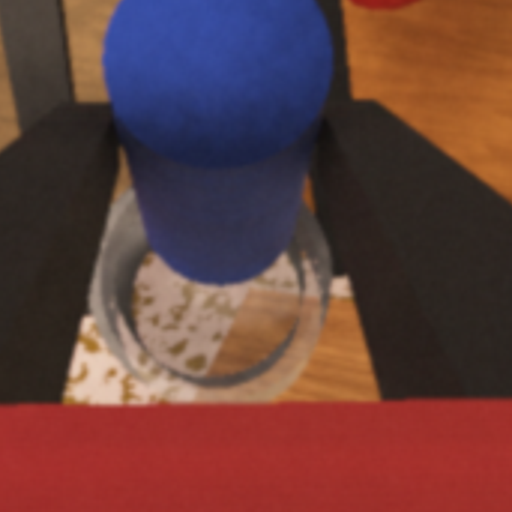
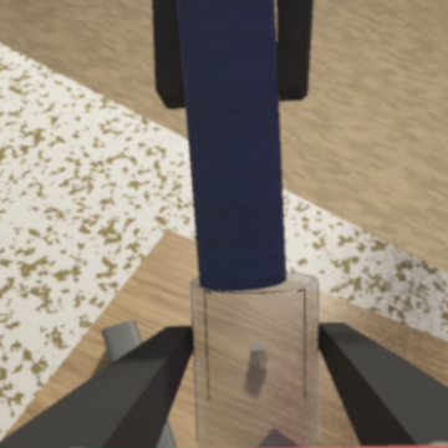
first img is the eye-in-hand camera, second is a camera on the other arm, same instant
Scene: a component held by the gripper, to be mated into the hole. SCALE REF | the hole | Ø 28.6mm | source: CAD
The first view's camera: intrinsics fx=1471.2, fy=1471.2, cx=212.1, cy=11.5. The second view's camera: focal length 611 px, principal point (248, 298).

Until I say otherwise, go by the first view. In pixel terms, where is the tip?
(219, 208)

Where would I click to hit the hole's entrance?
(209, 276)

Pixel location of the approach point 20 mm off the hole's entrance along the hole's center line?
(203, 258)

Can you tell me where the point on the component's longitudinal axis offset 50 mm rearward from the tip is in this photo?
(218, 121)

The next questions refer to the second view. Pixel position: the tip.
(243, 281)

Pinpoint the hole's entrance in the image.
(254, 280)

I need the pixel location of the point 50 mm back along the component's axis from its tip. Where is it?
(230, 81)

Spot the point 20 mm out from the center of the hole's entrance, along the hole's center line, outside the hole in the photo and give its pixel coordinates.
(252, 208)

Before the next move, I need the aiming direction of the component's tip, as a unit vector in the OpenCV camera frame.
[0.06, 0.97, 0.24]

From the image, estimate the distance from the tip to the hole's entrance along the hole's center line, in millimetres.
2 mm

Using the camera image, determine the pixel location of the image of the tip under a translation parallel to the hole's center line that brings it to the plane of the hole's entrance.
(243, 287)

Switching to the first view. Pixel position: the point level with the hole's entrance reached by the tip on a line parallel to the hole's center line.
(219, 210)

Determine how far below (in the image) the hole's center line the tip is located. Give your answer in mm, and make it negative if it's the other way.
-10

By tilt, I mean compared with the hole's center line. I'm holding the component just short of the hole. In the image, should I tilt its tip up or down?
Up

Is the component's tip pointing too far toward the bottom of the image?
Yes

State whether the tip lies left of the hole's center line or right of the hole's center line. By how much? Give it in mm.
Right, 2 mm

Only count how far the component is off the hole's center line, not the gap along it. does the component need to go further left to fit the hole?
yes

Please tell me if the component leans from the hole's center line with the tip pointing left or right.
Left

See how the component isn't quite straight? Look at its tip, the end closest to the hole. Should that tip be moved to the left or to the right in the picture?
Right
